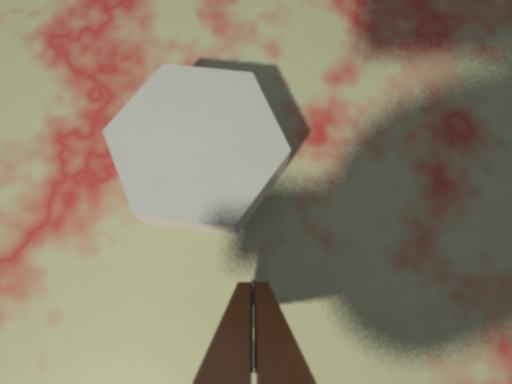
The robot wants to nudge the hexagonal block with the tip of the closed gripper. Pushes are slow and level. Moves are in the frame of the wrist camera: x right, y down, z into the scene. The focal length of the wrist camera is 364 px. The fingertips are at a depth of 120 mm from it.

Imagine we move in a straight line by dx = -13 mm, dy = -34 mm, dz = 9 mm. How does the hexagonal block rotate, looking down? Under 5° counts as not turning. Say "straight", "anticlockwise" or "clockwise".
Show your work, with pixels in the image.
The push goes from (253, 299) to (217, 196).
In the image, it goes mostly up.
The center of mass is at (200, 151).
The push's line passes through the center of mass.
Pushing up, through the center of mass, slides it with almost no turn.
Answer: straight

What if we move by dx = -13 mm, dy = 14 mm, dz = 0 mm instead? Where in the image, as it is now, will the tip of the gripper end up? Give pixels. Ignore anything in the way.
(212, 341)

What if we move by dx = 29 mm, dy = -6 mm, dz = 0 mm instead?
(341, 282)

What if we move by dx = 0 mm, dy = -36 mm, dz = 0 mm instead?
(253, 191)
